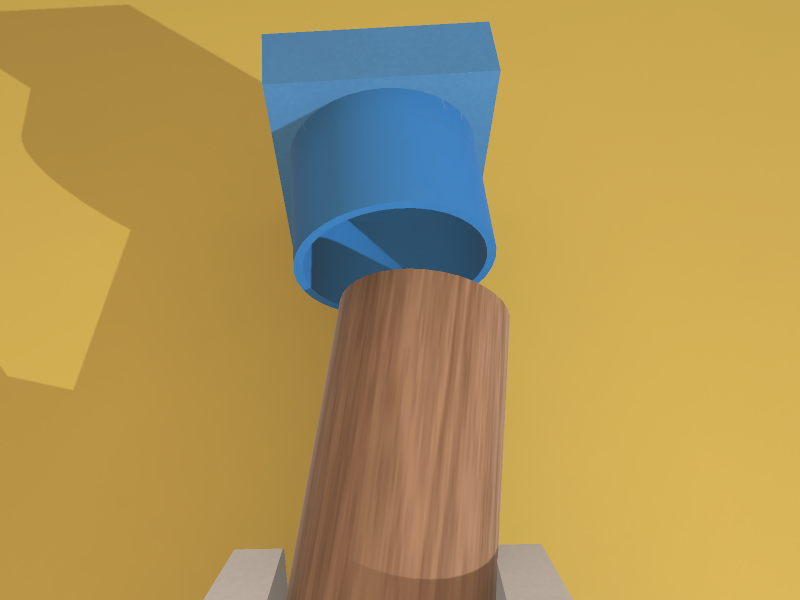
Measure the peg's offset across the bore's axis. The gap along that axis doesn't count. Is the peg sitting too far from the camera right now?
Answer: Yes

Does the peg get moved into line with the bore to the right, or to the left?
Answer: left

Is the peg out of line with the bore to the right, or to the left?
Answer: right

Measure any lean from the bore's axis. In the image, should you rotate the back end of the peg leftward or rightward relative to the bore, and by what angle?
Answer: Rightward, 12°

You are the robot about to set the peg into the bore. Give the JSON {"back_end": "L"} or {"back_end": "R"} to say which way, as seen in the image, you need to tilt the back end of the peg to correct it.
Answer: {"back_end": "R"}
